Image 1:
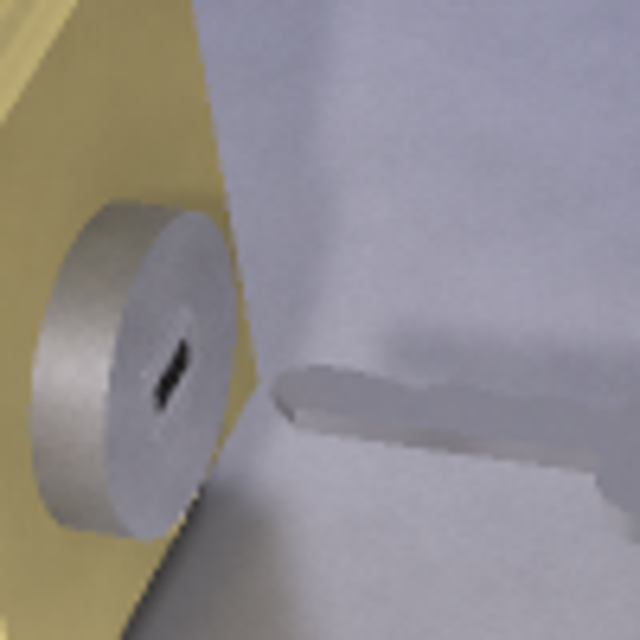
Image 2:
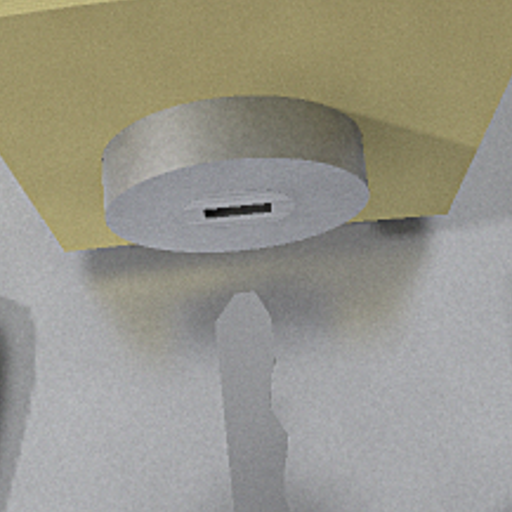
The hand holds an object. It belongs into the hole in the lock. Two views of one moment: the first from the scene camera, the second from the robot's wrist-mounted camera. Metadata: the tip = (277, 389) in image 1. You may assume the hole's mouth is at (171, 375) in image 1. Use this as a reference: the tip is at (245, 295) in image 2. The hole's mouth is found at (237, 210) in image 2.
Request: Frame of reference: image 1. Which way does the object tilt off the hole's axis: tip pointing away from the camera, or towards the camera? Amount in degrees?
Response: 0 degrees
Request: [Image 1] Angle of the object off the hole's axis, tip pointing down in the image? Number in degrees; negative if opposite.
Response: 0
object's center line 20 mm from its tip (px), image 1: (486, 419)
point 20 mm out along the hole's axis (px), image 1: (379, 406)
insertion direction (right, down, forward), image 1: [-0.98, -0.13, 0.18]
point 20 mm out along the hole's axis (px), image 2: (254, 382)
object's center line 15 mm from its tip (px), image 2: (259, 428)
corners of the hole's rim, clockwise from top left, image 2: (203, 209), (270, 202), (271, 211), (205, 218)
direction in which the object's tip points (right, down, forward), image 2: [-0.11, -0.98, 0.16]
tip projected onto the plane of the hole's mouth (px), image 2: (237, 209)
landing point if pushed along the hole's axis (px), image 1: (171, 373)
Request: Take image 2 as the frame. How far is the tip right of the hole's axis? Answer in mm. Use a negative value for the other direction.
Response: 0
